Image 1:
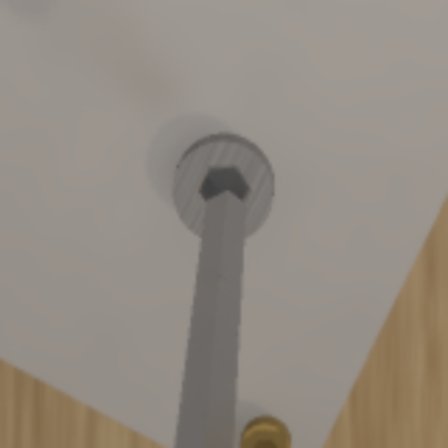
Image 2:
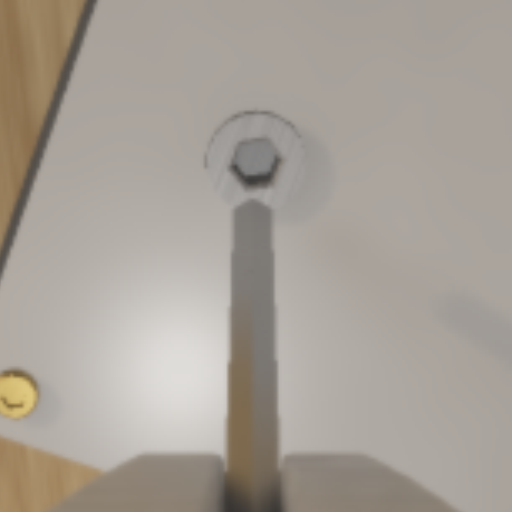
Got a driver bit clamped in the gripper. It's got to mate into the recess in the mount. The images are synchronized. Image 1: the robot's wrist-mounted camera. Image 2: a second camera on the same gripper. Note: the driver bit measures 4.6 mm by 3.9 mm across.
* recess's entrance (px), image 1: [222, 192]
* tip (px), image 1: [225, 213]
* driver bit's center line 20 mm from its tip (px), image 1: [216, 306]
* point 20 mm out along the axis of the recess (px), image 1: [201, 300]
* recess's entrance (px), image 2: [256, 163]
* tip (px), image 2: [252, 218]
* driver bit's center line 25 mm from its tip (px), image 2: [252, 318]
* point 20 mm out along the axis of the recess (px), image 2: [268, 206]
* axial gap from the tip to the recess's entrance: 11 mm
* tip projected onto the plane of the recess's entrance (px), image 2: [247, 195]
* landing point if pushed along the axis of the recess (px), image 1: [235, 161]

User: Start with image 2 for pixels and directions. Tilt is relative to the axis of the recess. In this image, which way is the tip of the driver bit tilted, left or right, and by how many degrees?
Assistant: Right, 3 degrees

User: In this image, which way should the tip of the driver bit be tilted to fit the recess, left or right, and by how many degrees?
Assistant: Left, 3 degrees

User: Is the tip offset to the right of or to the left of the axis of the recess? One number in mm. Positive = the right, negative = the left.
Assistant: -1

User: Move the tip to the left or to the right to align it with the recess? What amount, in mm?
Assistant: 1 mm right

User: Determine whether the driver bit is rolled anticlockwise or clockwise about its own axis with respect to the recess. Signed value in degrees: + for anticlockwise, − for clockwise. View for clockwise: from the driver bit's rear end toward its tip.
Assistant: 21

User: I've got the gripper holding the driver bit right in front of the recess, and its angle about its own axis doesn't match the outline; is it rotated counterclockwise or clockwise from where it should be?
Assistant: It's rotated 21° counterclockwise from where it should be.

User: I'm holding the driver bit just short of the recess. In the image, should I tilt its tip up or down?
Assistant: Down

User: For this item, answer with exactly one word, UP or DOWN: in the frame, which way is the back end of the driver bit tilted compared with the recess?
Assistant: DOWN

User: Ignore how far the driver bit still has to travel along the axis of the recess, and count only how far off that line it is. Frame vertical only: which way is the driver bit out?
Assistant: Toward the bottom

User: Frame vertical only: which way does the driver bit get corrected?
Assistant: Toward the top

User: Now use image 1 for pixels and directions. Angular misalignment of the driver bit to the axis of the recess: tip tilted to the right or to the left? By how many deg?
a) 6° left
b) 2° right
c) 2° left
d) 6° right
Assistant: c

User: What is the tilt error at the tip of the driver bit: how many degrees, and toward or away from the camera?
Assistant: 7° away from the camera

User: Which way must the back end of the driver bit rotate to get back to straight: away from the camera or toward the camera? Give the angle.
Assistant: Away from the camera, 7°
